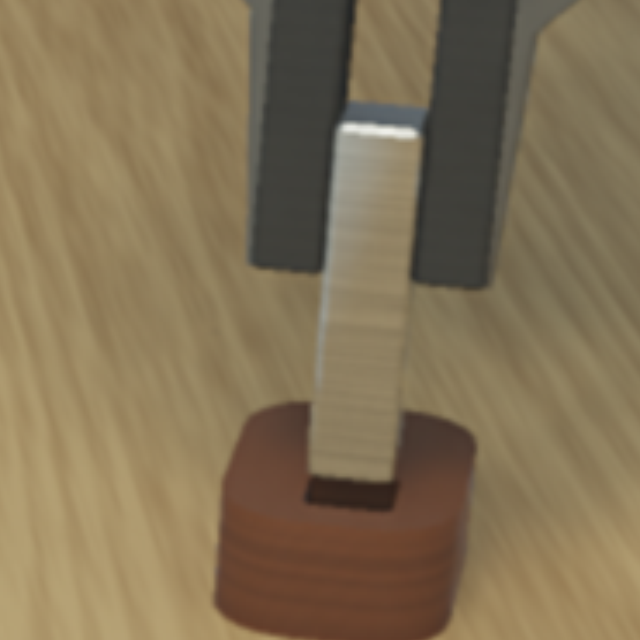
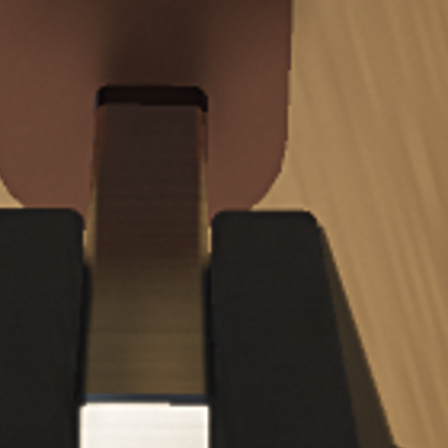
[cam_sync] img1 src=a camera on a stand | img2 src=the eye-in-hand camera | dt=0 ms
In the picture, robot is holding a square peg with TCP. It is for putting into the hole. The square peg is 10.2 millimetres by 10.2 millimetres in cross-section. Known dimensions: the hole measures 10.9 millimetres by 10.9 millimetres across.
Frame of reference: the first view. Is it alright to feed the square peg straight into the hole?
Yes. It's lined up and straight, so push it straight in.
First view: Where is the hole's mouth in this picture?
[351, 491]
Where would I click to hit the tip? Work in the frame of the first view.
[353, 466]
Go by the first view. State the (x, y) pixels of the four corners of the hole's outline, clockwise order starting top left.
[312, 470], [401, 479], [392, 514], [301, 503]
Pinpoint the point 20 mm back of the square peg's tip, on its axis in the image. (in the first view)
[367, 309]
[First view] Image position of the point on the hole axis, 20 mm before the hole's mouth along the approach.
[365, 335]
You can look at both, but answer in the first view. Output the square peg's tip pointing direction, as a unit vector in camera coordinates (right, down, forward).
[-0.02, 0.88, 0.47]
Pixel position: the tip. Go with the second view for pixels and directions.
[148, 149]
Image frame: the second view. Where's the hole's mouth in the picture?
[150, 135]
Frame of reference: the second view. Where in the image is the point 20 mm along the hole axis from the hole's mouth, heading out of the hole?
[149, 251]
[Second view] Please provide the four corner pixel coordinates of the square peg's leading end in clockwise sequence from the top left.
[101, 106], [197, 107], [195, 191], [101, 190]
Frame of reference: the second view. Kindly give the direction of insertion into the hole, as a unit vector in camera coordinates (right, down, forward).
[-0.02, -0.32, 0.95]
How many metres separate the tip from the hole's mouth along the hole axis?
0.0032 m
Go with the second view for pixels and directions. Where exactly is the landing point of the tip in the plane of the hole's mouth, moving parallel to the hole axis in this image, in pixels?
[149, 133]
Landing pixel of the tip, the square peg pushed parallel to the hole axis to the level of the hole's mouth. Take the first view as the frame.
[350, 490]
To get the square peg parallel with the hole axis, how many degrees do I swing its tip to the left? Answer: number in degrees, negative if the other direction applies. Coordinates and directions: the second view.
0
